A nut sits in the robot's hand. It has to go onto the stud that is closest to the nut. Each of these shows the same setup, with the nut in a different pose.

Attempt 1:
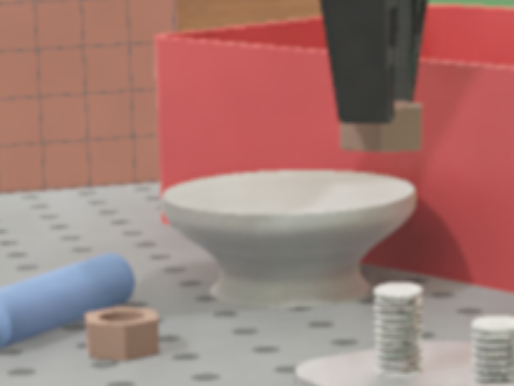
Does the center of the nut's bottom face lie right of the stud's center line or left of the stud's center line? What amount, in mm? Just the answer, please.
Left, 2.7 mm
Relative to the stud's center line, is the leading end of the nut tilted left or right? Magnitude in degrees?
Left, 1°
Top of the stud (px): (398, 288)
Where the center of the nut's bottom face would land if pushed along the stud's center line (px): (381, 291)

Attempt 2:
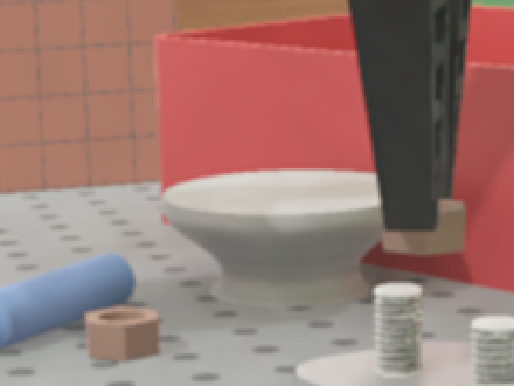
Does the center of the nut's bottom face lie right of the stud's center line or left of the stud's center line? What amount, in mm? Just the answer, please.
Right, 4.0 mm
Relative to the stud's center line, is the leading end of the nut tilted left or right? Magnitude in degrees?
Left, 1°
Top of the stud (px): (398, 288)
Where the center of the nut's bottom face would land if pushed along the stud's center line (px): (423, 289)
